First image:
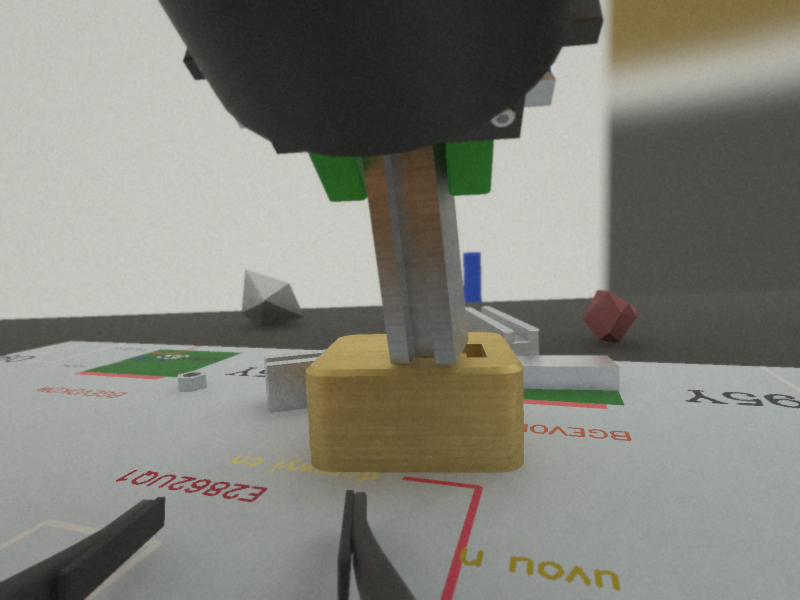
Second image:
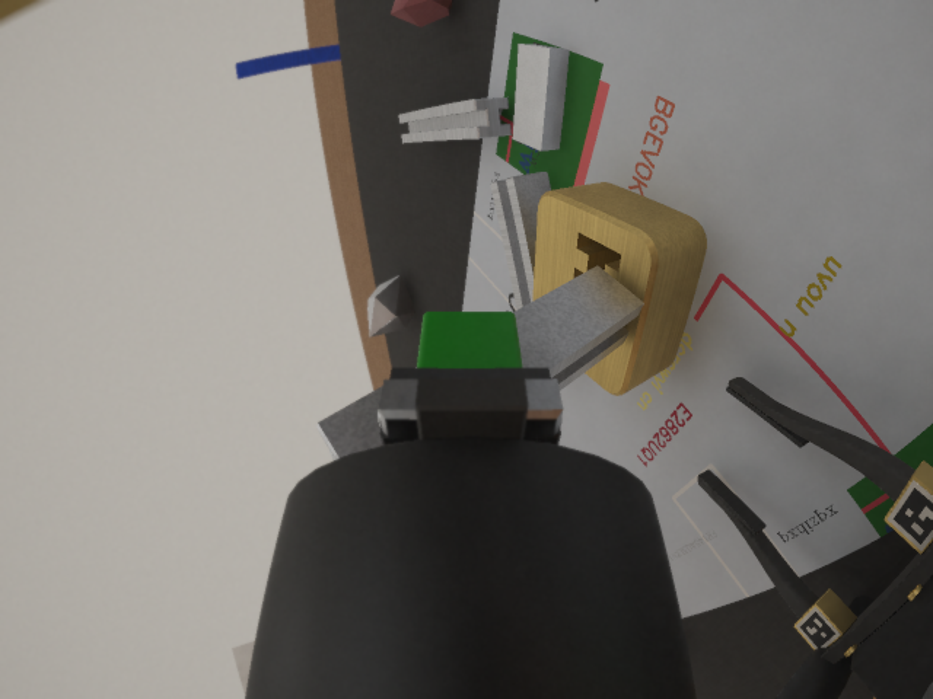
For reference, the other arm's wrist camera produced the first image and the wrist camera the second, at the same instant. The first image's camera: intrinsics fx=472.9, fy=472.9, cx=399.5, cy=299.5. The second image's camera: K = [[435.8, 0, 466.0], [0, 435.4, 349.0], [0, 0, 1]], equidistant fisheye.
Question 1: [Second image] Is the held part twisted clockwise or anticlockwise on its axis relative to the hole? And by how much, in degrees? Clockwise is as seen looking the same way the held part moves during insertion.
clockwise, 14 degrees
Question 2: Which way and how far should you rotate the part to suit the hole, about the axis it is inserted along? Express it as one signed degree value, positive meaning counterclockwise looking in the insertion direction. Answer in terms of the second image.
+14°
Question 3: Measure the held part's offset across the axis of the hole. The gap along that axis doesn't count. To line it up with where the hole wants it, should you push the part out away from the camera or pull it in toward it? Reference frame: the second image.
Push out
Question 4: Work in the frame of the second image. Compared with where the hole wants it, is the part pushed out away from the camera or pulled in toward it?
Pulled in
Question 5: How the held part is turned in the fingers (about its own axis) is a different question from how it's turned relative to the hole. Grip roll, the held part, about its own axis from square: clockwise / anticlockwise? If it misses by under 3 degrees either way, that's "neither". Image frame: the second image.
clockwise
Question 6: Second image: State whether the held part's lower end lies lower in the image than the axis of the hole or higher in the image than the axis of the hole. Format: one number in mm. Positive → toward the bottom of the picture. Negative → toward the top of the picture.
13
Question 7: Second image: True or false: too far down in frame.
True
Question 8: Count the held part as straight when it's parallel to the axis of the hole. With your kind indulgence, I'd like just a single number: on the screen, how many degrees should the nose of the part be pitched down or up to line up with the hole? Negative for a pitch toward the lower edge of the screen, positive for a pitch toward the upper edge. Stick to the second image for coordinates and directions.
-8°
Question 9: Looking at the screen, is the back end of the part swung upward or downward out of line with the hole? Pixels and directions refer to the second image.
downward
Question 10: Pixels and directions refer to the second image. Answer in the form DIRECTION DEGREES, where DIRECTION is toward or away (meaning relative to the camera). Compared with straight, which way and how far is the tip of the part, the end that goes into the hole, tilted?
away 2
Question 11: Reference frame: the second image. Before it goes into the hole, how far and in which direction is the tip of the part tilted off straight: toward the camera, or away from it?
2° away from the camera
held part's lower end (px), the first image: (431,353)
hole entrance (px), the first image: (453,350)
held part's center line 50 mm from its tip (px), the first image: (412,193)
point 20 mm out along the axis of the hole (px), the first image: (452,292)
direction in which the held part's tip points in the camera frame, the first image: [0.13, 0.97, 0.22]
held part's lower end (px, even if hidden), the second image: (612,304)
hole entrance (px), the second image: (595,269)
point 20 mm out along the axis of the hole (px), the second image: (552,284)
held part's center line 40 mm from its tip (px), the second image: (528,359)
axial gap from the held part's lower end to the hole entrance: 2 mm
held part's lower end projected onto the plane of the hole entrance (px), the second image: (616,302)
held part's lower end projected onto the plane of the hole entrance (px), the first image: (431,359)
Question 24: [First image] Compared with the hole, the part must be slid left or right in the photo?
Right
